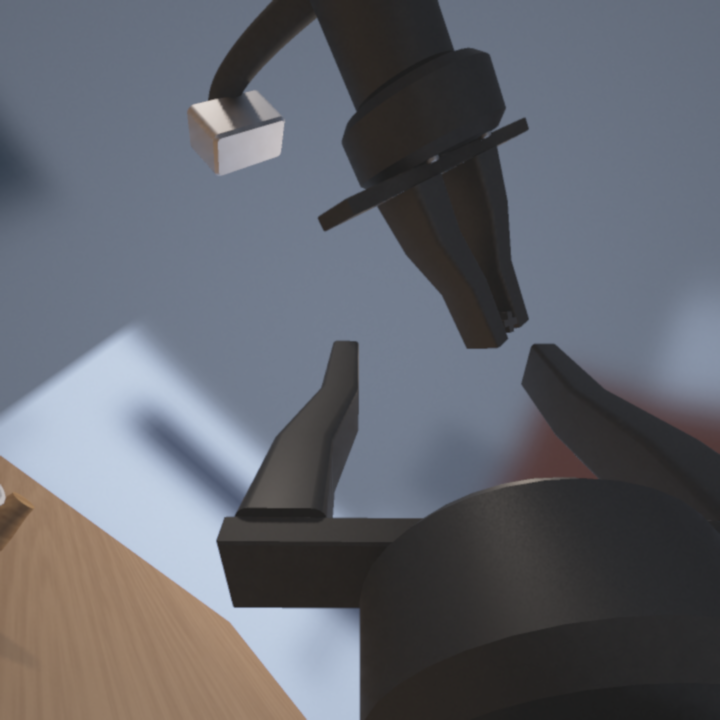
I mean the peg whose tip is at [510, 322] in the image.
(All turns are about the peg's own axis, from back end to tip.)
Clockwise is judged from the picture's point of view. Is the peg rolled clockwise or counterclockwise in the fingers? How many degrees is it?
clockwise, 17 degrees
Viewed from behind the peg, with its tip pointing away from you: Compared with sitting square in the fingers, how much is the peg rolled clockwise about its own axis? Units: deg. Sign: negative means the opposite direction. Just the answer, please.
-17
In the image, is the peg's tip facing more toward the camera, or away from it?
toward
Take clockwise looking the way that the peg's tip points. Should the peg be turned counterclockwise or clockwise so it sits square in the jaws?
clockwise
